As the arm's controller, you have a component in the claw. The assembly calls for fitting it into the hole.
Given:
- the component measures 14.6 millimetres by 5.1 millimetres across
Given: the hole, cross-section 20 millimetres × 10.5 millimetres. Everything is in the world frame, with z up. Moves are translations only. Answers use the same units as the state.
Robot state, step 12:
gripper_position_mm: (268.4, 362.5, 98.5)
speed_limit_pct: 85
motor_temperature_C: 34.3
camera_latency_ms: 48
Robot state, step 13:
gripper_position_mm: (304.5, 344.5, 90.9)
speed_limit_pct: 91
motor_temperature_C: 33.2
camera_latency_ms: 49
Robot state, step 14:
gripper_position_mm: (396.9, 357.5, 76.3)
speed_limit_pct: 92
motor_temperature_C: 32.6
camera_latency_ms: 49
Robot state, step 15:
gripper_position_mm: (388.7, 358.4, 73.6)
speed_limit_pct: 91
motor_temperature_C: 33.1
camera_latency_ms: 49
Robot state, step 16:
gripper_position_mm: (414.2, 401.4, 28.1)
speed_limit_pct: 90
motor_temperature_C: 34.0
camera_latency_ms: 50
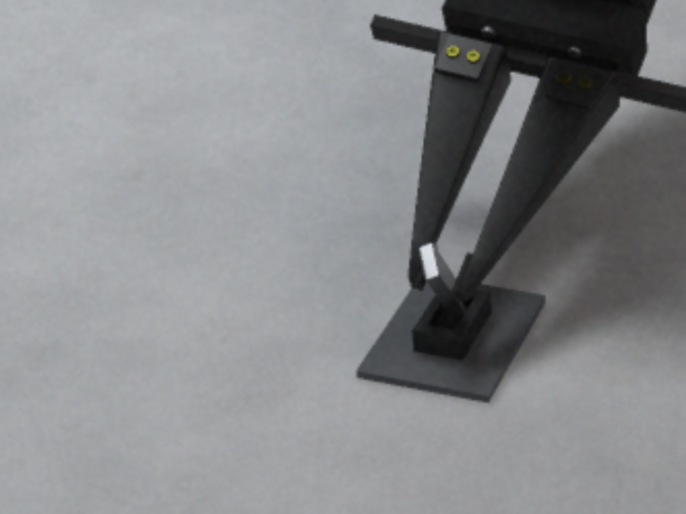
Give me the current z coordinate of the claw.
28.1 mm
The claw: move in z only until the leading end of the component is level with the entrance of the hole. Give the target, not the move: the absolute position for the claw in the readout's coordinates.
(414.2, 401.4, 24.9)
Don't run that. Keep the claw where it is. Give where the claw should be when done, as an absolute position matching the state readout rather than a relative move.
(414.2, 401.4, 28.1)
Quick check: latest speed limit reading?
90%
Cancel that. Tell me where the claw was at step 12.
(268.4, 362.5, 98.5)
